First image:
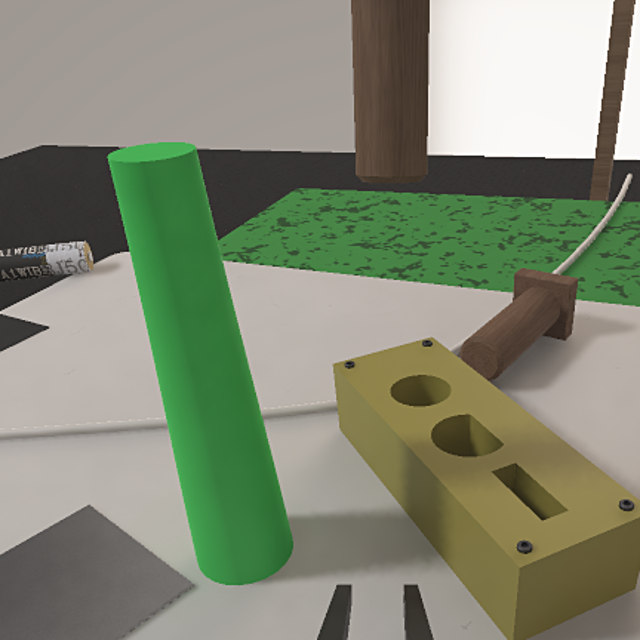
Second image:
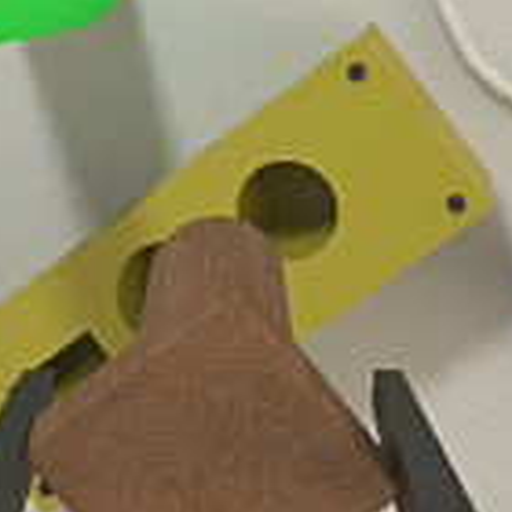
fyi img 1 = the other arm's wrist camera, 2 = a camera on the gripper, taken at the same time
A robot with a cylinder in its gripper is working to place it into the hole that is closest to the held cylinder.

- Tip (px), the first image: (391,180)
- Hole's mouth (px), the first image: (420,390)
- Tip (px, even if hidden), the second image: (217,277)
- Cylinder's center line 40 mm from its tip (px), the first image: (390,36)
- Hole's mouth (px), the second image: (286,211)
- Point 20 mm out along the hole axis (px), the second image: (273,233)
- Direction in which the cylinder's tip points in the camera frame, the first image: [0.01, 0.90, 0.43]
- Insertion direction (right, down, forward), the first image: [0.05, 0.81, 0.58]
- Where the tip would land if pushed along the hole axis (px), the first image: (400,389)

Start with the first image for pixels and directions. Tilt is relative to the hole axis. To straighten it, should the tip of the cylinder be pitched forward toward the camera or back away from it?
The tip should be pitched back away from the camera.

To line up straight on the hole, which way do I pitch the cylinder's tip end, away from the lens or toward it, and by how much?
Away from the lens, 10°

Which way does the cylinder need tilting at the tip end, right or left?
Right

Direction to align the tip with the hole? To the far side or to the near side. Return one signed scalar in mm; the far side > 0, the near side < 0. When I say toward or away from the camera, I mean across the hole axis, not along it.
-1

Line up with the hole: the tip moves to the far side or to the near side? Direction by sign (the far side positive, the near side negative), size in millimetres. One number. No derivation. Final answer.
-1
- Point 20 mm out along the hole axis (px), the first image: (419,343)
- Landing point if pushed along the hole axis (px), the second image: (284,177)

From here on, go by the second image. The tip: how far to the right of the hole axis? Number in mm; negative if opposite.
-1

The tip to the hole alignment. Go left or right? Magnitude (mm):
Right, 1 mm
